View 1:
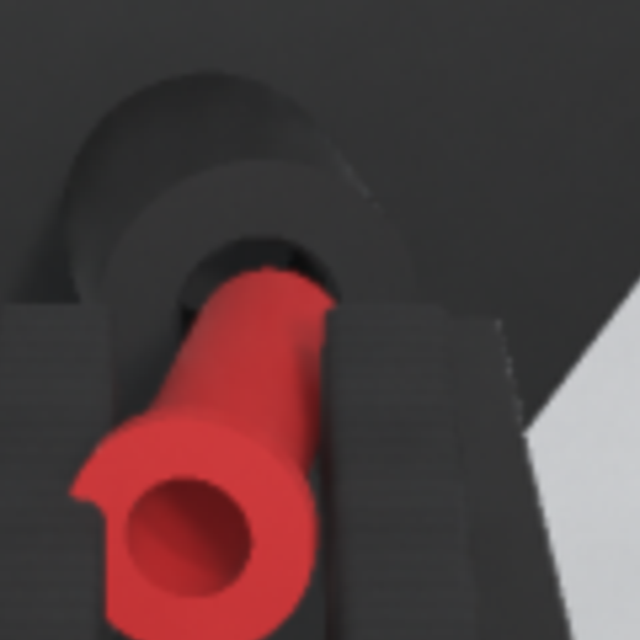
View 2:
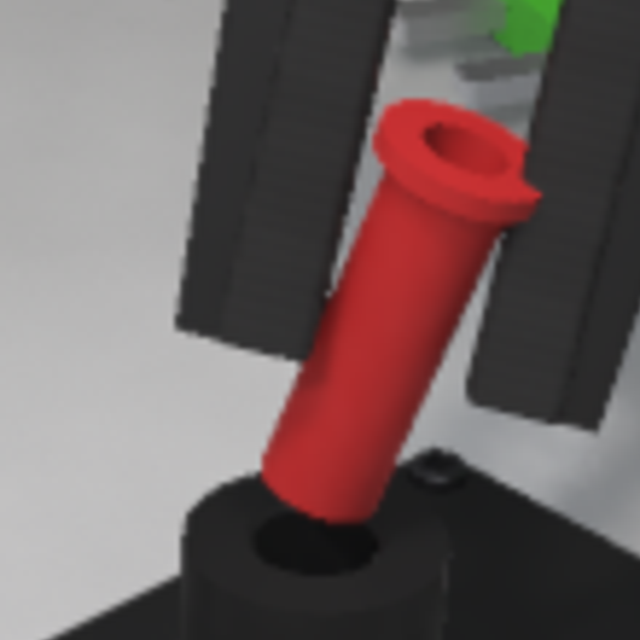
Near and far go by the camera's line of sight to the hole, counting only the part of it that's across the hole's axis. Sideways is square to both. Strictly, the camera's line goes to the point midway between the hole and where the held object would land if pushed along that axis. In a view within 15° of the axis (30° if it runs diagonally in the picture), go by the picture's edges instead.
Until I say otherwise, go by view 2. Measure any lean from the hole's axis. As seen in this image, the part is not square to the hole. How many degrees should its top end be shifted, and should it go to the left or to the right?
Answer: 18 degrees, to the left
